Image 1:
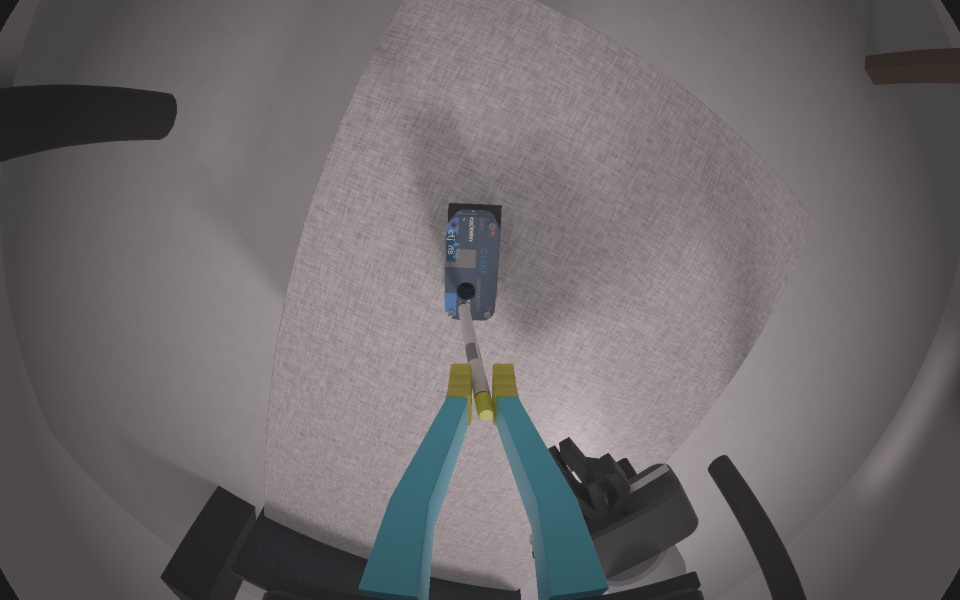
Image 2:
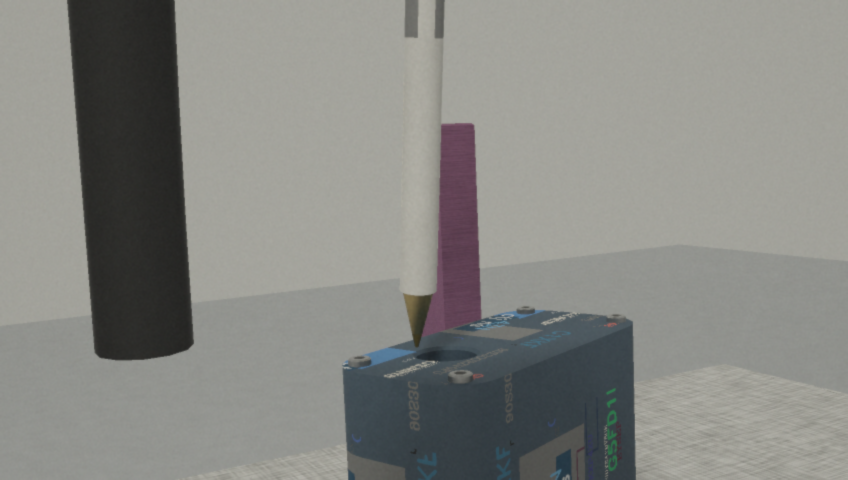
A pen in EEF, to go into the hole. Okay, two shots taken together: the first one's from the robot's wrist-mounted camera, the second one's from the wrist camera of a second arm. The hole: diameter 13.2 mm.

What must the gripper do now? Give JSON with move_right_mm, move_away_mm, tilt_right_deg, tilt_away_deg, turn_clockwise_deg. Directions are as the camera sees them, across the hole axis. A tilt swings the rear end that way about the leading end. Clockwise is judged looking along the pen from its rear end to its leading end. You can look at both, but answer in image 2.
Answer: {"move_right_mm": 6.3, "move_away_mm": 4.0, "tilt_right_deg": -4, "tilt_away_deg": 8, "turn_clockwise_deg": 0}
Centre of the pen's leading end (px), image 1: (462, 301)
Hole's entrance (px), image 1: (466, 291)
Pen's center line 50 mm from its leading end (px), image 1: (469, 336)
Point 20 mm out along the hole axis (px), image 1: (464, 300)
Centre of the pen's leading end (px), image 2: (416, 346)
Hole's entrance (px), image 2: (446, 353)
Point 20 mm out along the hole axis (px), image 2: (442, 261)
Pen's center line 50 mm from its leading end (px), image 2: (422, 108)
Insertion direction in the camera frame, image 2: [0.04, 0.99, 0.10]
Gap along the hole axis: 2.6 mm
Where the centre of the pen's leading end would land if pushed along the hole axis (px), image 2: (417, 358)
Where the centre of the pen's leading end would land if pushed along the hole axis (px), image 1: (462, 300)
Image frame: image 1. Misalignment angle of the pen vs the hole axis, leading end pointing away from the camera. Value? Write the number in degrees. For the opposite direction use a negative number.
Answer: -3
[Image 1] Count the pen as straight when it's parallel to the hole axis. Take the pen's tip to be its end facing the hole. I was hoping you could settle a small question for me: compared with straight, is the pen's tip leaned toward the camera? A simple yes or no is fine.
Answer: Yes
